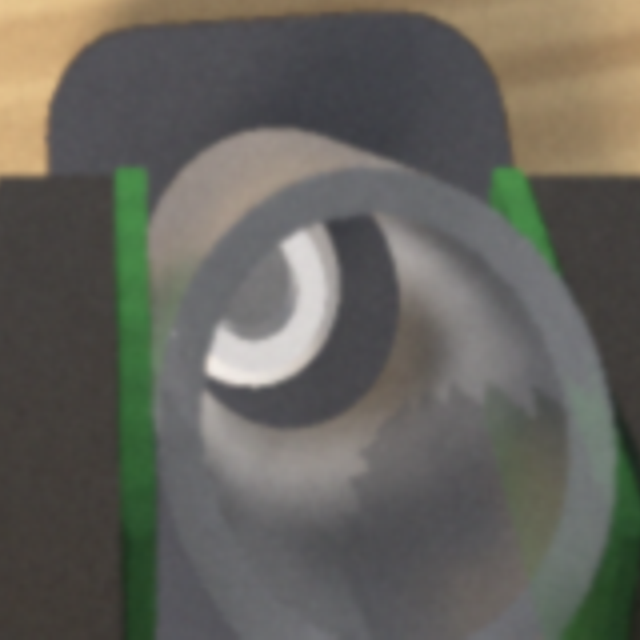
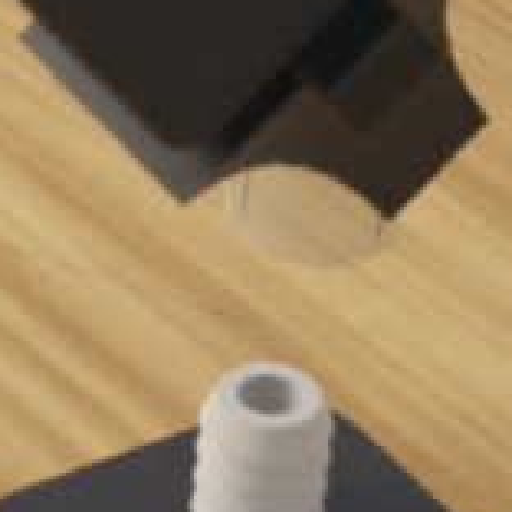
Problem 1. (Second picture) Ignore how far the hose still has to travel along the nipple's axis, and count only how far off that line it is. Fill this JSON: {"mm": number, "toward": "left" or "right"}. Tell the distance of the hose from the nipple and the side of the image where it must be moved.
{"mm": 2.3, "toward": "left"}

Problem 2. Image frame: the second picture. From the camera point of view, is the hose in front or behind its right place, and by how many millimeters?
Behind, 1.7 mm

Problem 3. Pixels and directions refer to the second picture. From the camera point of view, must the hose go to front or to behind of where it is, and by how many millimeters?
To front, 1.7 mm
